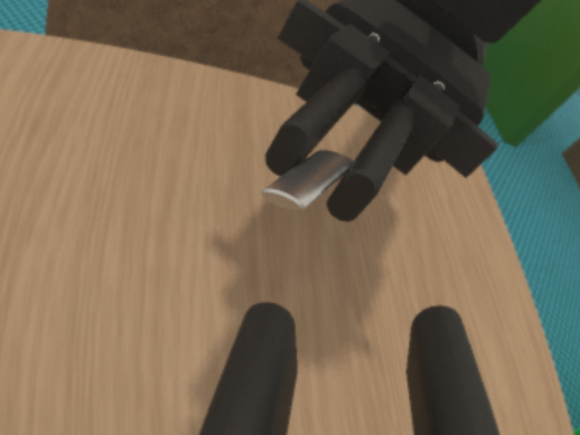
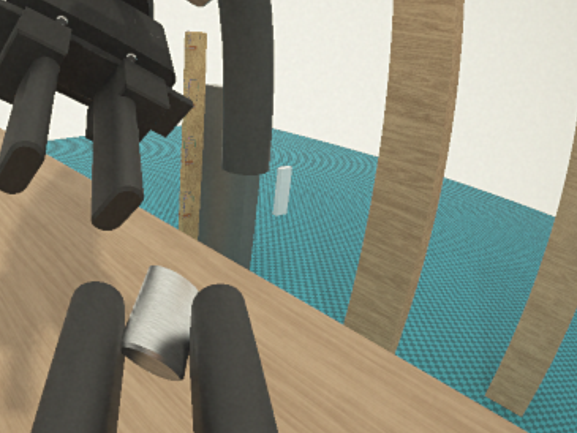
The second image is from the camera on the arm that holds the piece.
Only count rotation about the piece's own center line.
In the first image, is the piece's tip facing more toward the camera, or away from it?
toward
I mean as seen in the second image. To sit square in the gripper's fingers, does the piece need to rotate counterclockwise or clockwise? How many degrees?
30° counterclockwise
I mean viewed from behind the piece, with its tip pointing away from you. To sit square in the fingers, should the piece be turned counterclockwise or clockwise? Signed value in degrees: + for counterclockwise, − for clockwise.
30
